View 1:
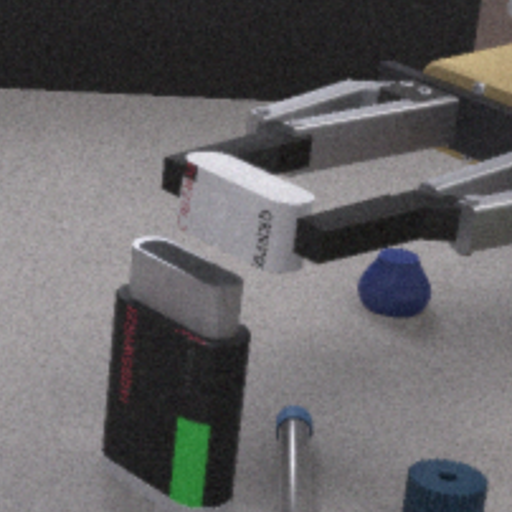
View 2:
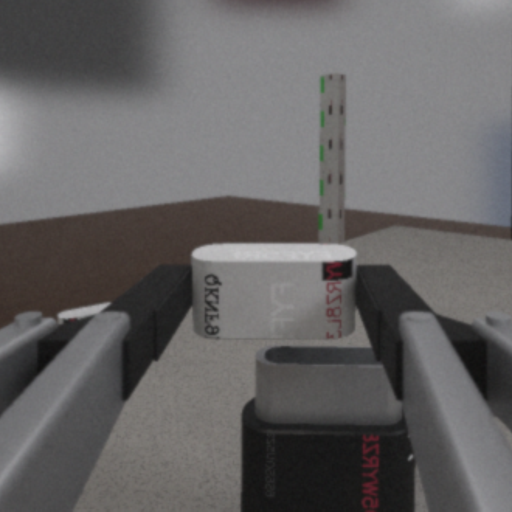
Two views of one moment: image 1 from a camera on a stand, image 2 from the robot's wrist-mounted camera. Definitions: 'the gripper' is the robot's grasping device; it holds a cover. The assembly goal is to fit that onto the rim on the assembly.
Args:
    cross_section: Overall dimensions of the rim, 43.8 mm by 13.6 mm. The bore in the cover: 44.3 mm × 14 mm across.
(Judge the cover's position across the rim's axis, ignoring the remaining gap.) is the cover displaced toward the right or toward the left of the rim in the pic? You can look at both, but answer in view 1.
toward the right
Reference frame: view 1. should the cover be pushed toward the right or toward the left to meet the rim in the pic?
toward the left
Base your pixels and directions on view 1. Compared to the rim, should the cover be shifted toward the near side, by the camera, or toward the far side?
Toward the far side, 8 mm.
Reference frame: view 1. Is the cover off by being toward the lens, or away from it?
Toward the lens, 8 mm.
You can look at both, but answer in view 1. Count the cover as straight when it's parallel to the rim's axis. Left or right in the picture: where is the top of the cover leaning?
Right
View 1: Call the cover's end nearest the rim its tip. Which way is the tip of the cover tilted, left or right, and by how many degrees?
Left, 3 degrees
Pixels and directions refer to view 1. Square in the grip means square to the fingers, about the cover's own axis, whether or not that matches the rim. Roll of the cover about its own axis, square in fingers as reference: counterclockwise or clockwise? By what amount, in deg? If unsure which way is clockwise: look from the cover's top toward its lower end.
0°
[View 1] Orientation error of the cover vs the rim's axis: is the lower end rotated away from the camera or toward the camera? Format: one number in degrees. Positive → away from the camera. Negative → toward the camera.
-2
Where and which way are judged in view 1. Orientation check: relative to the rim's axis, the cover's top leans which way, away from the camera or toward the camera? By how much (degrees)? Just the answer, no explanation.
2° away
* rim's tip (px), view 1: (187, 261)
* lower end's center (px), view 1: (237, 245)
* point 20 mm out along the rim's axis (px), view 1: (193, 201)
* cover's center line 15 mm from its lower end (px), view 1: (245, 198)
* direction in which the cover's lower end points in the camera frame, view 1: [-0.10, 0.92, 0.37]
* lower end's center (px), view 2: (274, 326)
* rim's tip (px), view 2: (328, 355)
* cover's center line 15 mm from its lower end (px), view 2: (274, 275)
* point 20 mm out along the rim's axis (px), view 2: (329, 288)
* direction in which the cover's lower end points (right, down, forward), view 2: [0.00, 1.00, 0.07]
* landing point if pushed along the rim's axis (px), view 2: (274, 361)
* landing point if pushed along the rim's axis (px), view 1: (234, 277)
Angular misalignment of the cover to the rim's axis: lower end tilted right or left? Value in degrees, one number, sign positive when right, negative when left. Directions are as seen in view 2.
0
